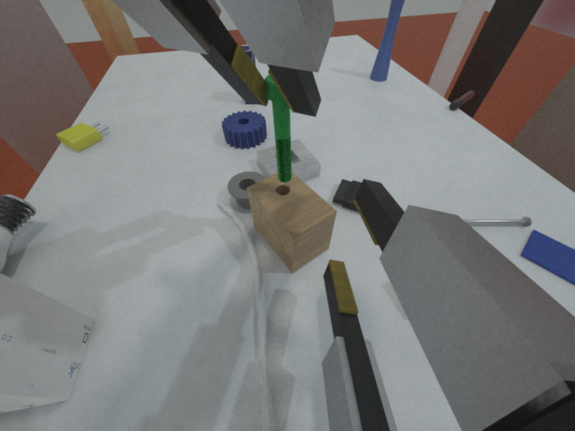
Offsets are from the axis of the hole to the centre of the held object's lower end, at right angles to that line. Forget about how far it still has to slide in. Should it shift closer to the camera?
Yes
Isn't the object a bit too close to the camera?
No
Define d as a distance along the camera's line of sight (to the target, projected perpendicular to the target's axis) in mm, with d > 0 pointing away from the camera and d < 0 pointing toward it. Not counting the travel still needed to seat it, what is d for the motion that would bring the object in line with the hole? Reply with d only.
-2.2
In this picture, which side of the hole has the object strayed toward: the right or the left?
It has strayed toward the right.
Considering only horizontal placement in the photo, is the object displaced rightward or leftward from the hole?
It's displaced rightward.
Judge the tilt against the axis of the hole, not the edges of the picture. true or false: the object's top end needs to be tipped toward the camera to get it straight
false
